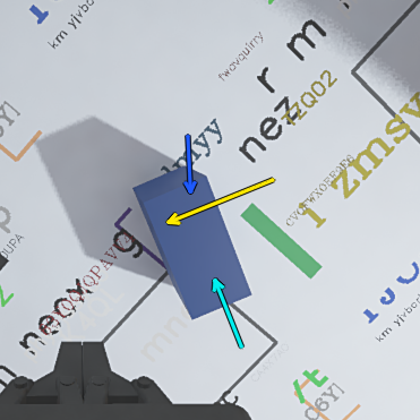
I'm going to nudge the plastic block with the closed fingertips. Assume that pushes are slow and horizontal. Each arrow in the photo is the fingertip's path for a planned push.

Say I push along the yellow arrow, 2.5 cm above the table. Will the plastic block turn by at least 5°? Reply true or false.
true

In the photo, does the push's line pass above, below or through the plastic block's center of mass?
Above it

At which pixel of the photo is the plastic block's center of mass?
[188, 237]

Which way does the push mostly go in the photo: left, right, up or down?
left
